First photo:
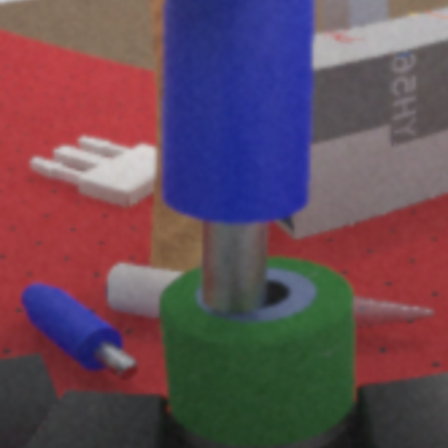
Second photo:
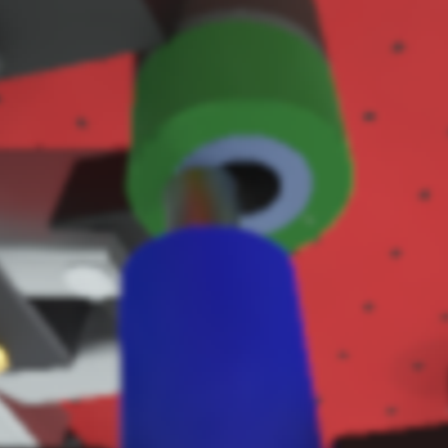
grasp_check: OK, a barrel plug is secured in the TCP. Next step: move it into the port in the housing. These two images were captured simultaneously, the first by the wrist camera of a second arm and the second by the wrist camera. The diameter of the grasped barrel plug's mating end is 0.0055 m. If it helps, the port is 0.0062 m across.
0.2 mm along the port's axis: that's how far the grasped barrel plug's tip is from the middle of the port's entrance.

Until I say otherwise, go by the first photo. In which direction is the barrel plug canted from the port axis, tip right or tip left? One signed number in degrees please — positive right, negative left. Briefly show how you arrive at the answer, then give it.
Tip at [233, 305]
20 mm back along its center line: [237, 95]
If it were straight, that would be at [221, 95]
The difference has a component of 15.9 px right
At about 12.33 px/mm, that's 15.9 / 12.33 = 1.3 mm
Its rear end leans asin(1.3 / 20) = 4° that way, so its tip points left
So: -4
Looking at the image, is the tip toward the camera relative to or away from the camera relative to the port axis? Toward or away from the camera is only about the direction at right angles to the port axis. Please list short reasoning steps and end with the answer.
The first photo: tip at [233, 305], port at [255, 293]
The second photo: tip at [200, 184], port at [242, 188]
Let g be the gap along the axis, d the offset away from the first photo's camera, and s the offset to the right in the first photo
s ≈ -2.0 mm
In the first photo it looks -1.0 mm out along the axis: 0.88 g + 0.48 d + 0.01 s = -1.0
In the second photo it looks -3.1 mm across the axis (right is positive): 0.94 d + 0.35 s = -3.1
Solving: g = 0.3 mm, d = -2.6 mm
So: Toward
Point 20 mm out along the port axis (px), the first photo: [245, 89]
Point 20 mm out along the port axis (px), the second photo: [259, 368]
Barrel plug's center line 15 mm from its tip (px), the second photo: [210, 323]
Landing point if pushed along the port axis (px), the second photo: [200, 182]
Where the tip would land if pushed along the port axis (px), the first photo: [233, 307]
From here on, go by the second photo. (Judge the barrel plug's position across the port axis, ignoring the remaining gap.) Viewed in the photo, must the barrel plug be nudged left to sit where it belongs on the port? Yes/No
No
